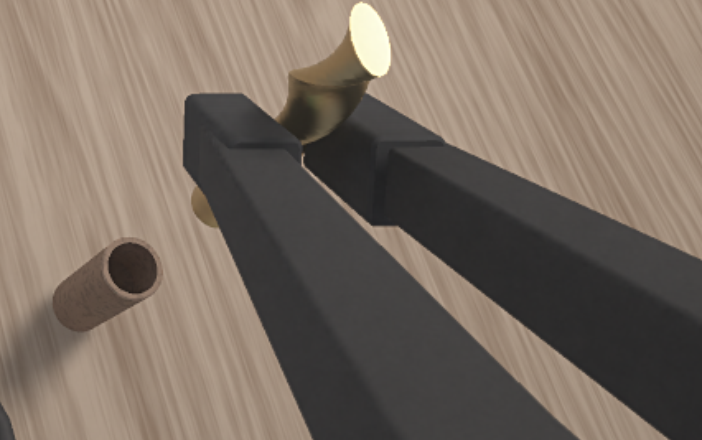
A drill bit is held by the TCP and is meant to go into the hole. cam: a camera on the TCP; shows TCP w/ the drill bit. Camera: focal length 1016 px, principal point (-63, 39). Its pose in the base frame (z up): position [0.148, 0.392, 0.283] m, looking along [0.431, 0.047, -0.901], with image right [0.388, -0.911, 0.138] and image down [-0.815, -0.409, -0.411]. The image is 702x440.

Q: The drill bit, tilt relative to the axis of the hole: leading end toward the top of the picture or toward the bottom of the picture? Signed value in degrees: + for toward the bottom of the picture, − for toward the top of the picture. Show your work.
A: Leading end at (215, 204)
50 mm back along its center line: (304, 109)
If it were straight, that would be at (355, 108)
The difference has a component of 3.0 px toward the bottom of the picture
At about 6.92 px/mm, that's 3.0 / 6.92 = 0.4 mm
Its rear end leans asin(0.4 / 50) = 0° that way
So: 0
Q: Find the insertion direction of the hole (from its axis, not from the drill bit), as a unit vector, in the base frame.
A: [0.00, 0.00, -1.00]
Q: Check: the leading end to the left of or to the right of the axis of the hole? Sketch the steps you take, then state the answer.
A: Leading end at (215, 204), hole at (132, 268)
Gap along the axis ≈ 61.9 mm
Pushed straight in, it lands at (115, 273)
Its miss has a component of 17.7 px left
Scale that way ≈ 4.07 px/mm
Offset = 17.7 / 4.07 = 4.3 mm
So: left
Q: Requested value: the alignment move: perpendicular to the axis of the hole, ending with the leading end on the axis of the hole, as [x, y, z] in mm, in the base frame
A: [3.0, -3.4, 0.0]
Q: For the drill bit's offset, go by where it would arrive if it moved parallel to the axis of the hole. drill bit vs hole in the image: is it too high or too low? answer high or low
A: low
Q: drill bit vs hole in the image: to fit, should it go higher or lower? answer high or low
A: high
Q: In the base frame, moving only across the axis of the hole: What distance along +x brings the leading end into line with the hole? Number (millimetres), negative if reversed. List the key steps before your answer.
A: Move right ≈ 4.3 mm, along [0.39, -0.92, 0.00]
Move toward the bottom of the picture ≈ -1.5 mm, along [-0.92, -0.39, 0.00]
x: 4.3 × 0.39 + -1.5 × -0.92 = 3.1 mm
So: 3.1
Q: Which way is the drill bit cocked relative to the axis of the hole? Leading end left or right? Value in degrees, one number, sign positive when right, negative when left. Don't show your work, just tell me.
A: 8
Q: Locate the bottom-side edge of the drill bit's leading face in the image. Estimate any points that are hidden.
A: (218, 224)
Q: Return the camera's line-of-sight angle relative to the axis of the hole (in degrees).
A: 22 deg
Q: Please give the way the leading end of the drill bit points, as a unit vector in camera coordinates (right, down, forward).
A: [0.01, 0.41, 0.91]
